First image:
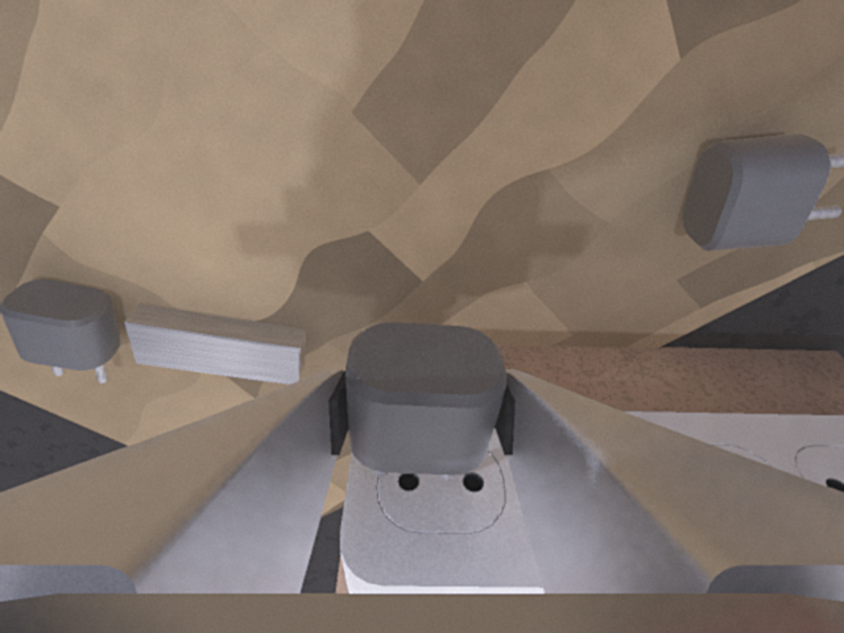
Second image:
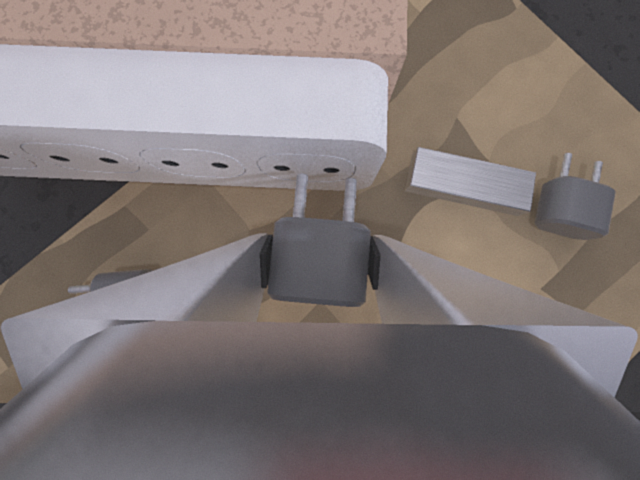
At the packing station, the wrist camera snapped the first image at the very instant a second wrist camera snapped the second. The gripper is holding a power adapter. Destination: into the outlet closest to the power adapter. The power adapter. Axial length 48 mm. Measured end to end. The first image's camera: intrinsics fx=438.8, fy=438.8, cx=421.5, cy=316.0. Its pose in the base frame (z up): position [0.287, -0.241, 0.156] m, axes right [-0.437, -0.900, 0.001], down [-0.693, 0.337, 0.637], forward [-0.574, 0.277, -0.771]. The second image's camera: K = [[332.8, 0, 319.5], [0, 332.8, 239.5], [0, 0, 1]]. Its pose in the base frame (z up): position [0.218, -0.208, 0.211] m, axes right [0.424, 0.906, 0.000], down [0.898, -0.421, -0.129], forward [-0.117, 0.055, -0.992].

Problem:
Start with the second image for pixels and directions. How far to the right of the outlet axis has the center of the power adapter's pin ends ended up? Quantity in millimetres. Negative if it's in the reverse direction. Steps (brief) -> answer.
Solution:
Leading end at (327, 177), outlet at (306, 169)
Gap along the axis ≈ 2.2 mm
Pushed straight in, it lands at (327, 171)
Its miss has a component of 20.7 px right
Scale that way ≈ 2.59 px/mm
Offset = 20.7 / 2.59 = 8.0 mm
Answer: 8.0
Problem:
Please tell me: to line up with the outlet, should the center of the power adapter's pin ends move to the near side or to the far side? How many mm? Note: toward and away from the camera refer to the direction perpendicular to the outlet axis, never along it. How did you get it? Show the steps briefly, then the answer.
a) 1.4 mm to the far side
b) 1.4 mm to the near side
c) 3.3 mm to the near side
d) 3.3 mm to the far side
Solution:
The second image: leading end at (327, 177), outlet at (306, 169)
The first image: leading end at (414, 472), outlet at (441, 481)
Let g be the gap along the axis, d the offset away from the second image's camera, and s the offset to the right in the second image
s ≈ 8.0 mm
In the second image it looks 2.5 mm out along the axis: 0.94 g + 0.33 d - 0.01 s = 2.5
In the first image it looks 1.5 mm out along the axis: 0.5 g + 0.86 d - 0.1 s = 1.5
Solving: g = 2.3 mm, d = 1.4 mm
Answer: b
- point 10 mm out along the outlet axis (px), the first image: (443, 462)
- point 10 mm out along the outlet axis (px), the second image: (305, 194)
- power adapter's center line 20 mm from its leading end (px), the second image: (322, 227)
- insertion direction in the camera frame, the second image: [0.05, -0.99, 0.13]
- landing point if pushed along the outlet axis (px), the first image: (414, 476)
